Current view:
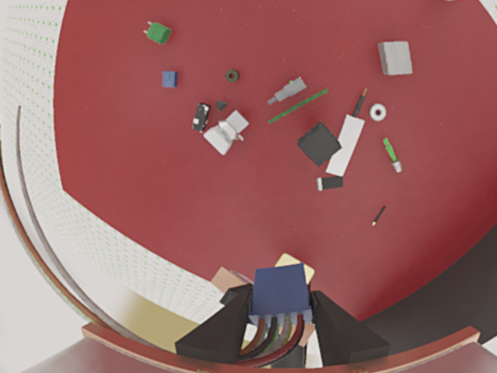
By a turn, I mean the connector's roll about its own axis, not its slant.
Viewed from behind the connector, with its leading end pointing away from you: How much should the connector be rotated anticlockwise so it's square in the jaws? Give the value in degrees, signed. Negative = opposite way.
-11.5
